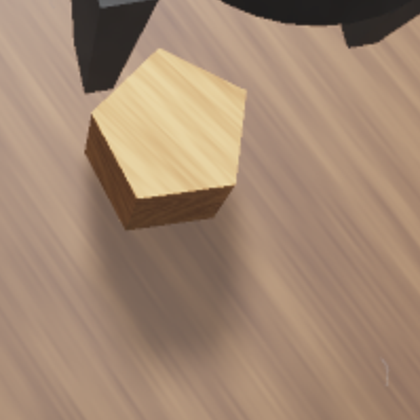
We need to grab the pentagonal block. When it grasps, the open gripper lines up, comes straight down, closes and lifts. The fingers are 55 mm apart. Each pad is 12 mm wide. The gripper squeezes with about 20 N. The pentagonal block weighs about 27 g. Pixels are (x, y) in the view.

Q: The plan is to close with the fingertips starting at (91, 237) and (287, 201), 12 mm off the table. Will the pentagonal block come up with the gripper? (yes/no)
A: yes
